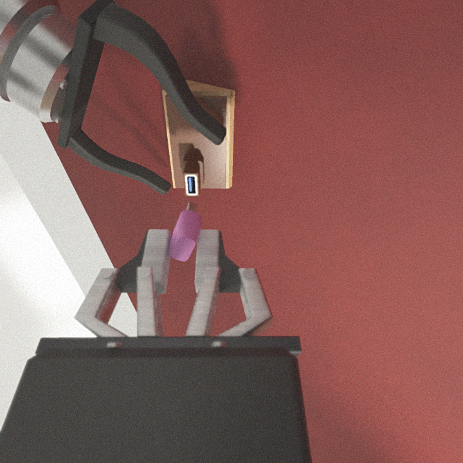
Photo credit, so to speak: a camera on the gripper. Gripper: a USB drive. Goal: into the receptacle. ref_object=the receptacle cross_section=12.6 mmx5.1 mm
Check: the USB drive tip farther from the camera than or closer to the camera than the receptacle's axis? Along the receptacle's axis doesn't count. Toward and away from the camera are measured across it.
closer
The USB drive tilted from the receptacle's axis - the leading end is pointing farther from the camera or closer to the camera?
farther
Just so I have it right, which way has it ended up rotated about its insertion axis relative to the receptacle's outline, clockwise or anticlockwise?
Clockwise
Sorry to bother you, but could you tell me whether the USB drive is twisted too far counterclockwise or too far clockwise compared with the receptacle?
Clockwise
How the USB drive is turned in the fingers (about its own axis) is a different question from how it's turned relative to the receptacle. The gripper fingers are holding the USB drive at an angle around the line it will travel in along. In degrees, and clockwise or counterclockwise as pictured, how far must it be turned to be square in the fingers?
24 degrees, counterclockwise
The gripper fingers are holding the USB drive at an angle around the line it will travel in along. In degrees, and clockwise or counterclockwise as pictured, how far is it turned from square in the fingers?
24 degrees, clockwise
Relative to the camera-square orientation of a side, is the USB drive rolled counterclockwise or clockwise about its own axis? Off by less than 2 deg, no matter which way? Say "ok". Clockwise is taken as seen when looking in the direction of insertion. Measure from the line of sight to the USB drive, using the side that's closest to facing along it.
clockwise
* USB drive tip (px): (189, 211)
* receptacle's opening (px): (191, 185)
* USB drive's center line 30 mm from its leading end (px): (183, 248)
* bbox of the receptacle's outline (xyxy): [186, 176, 196, 193]
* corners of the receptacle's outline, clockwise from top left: (186, 176), (195, 176), (196, 193), (188, 193)
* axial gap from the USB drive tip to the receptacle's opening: 34 mm
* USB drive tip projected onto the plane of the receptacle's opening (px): (194, 179)
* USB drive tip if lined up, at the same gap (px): (185, 217)
